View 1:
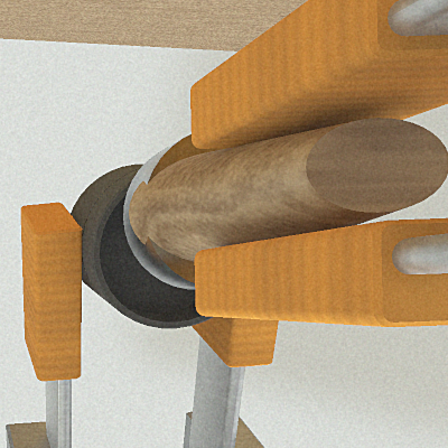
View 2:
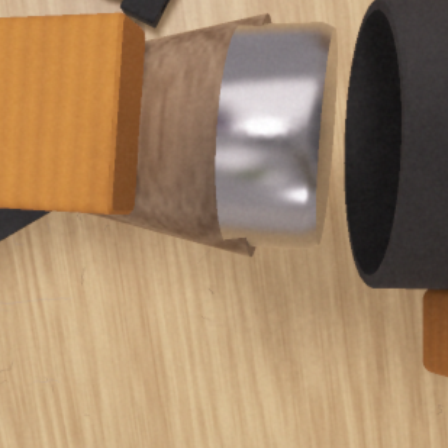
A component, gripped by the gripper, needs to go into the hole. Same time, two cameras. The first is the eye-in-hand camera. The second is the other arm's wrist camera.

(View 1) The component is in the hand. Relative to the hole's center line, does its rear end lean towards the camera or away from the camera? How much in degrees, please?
0°
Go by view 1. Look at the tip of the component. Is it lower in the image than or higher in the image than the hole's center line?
Higher
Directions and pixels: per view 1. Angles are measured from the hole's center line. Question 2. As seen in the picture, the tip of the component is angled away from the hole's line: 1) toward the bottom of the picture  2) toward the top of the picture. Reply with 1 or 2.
1
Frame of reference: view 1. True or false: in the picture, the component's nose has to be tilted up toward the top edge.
True
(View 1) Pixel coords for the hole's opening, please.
[176, 248]
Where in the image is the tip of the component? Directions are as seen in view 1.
[194, 216]
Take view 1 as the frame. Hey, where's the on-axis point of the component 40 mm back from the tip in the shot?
[341, 175]
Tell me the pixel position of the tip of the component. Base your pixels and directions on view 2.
[327, 138]
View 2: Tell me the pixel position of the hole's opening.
[369, 145]
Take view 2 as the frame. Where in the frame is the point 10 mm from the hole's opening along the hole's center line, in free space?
[281, 147]
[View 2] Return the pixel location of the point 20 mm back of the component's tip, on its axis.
[173, 135]
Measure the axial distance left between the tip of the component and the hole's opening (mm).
3.7 mm
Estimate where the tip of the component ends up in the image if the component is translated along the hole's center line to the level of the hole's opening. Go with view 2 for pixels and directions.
[358, 137]
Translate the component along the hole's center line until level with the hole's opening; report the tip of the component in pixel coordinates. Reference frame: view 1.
[186, 214]
